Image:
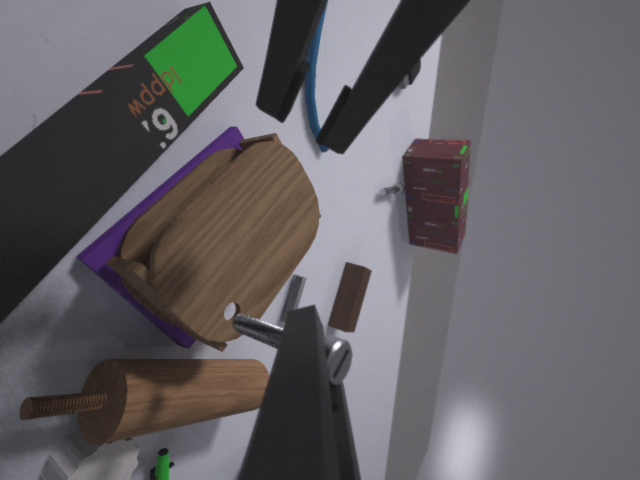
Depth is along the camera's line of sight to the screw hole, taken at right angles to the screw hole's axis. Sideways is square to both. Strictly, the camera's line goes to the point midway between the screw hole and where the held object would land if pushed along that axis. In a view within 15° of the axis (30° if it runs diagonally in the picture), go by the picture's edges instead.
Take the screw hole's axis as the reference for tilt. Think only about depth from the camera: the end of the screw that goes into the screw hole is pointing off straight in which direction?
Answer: Toward the camera
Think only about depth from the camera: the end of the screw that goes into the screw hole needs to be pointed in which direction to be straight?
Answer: Away from the camera
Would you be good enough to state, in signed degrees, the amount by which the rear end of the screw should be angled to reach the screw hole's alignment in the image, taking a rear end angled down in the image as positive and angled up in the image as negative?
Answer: -2°
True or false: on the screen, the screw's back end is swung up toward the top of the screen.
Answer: False
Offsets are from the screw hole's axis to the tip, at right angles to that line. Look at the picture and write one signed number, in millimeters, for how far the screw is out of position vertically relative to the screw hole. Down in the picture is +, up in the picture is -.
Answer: +2.4 mm
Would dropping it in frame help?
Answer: No
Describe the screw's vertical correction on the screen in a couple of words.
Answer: Move it up
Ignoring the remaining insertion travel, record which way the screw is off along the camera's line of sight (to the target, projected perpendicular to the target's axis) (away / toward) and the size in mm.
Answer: Toward, 4.5 mm
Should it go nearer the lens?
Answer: No
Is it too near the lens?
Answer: Yes
